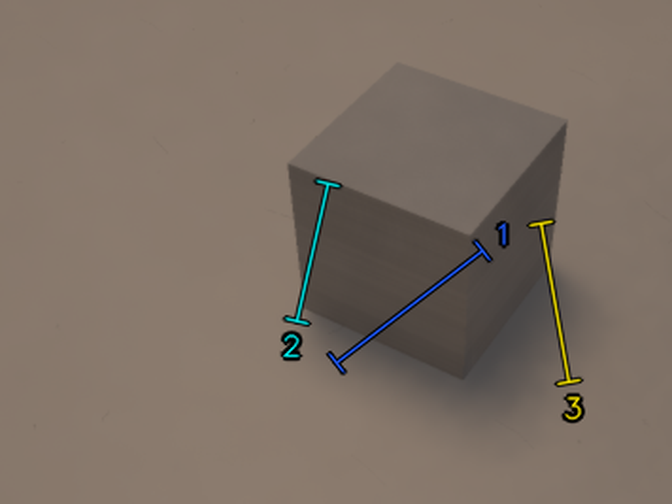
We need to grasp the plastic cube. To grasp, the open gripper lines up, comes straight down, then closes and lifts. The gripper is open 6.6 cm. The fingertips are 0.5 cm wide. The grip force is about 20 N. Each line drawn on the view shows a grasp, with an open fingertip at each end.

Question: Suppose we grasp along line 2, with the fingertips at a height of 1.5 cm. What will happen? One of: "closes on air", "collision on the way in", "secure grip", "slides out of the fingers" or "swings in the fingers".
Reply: slides out of the fingers
